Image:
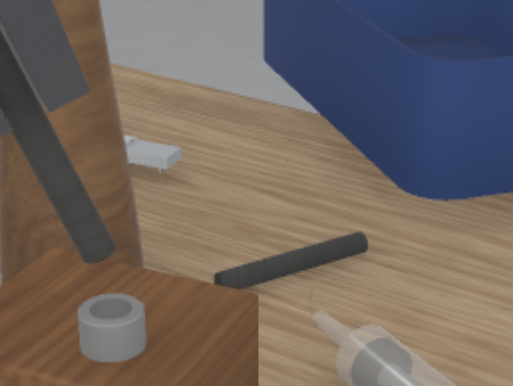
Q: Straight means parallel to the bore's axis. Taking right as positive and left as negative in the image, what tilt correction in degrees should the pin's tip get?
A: -21°
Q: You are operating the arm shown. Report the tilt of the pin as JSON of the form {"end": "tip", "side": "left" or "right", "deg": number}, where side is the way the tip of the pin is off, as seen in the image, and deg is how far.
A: {"end": "tip", "side": "right", "deg": 21}
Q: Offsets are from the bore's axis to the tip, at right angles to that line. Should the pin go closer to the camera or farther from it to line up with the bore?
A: Closer
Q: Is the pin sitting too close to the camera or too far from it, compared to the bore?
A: Too far
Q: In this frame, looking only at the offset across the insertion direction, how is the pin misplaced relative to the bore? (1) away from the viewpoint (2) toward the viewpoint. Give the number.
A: 1
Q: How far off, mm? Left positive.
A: 1 mm
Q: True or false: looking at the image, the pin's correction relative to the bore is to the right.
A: True
